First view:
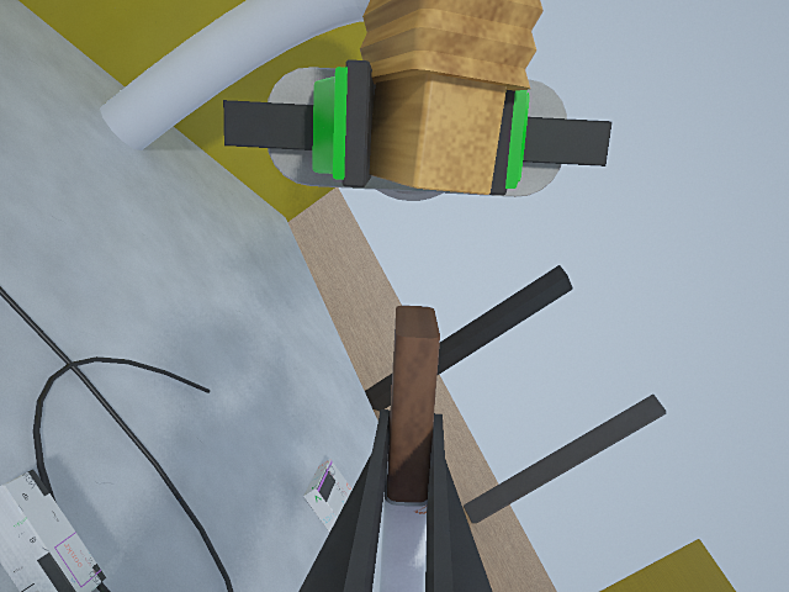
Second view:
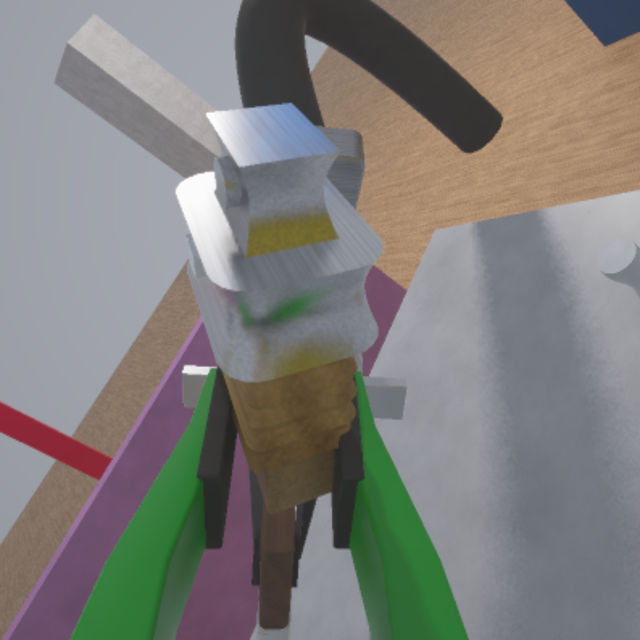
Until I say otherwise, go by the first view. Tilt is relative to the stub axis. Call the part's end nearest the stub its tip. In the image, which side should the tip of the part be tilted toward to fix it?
Right
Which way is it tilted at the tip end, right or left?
left
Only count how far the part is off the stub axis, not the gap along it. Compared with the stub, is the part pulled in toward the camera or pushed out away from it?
Pushed out
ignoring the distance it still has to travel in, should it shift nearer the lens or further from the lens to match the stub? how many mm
nearer the lens, 3.8 mm
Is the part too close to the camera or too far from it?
Too far
